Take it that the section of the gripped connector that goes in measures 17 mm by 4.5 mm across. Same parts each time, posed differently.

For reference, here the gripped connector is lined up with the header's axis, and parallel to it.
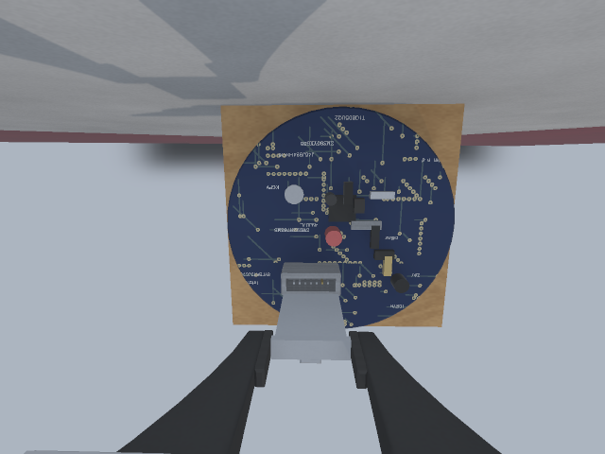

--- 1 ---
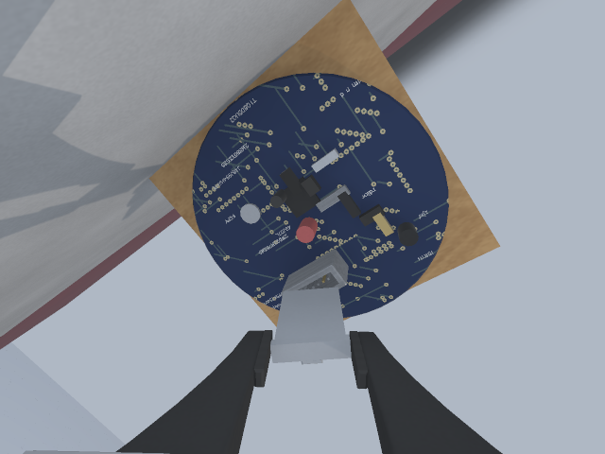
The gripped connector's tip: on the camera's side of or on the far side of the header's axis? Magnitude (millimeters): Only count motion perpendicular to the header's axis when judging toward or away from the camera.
0 mm
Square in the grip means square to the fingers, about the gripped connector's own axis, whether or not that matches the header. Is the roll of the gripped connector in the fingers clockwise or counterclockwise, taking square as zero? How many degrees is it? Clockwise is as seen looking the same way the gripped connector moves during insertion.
6° counterclockwise

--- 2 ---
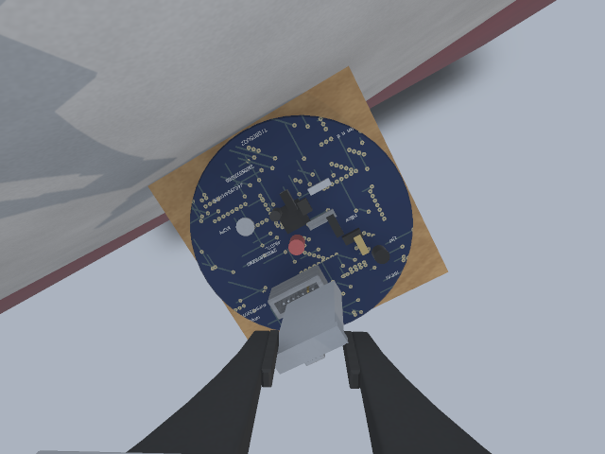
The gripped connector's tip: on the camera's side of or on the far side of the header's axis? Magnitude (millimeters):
6 mm to the camera's side
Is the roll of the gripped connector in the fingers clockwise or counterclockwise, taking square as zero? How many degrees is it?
31° counterclockwise
